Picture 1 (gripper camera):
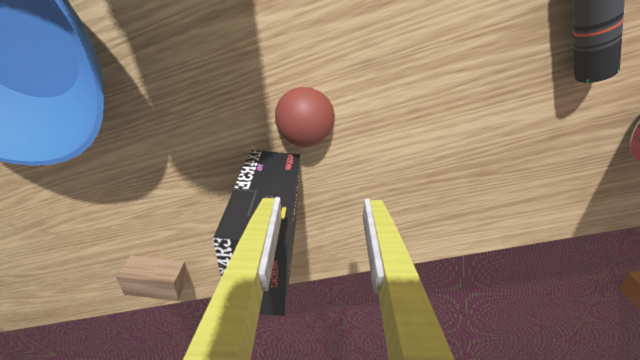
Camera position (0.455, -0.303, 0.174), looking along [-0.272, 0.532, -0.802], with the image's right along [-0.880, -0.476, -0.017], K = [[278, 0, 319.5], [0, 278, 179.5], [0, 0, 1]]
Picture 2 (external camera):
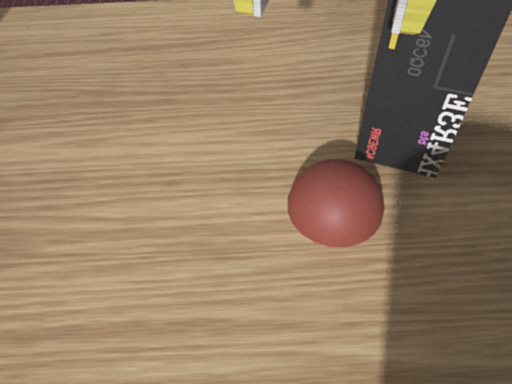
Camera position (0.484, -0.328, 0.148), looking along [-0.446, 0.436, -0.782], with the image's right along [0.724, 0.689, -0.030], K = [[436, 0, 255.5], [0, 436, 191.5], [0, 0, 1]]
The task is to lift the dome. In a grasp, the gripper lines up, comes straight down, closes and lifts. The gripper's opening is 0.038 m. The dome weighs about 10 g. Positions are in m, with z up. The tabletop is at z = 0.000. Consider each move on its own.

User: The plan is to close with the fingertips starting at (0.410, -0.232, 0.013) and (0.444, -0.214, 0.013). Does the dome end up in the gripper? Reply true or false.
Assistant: false

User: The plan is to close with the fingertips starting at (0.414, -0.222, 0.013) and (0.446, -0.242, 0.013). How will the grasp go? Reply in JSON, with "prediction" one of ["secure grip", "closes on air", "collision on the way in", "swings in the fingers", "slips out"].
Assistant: {"prediction": "slips out"}
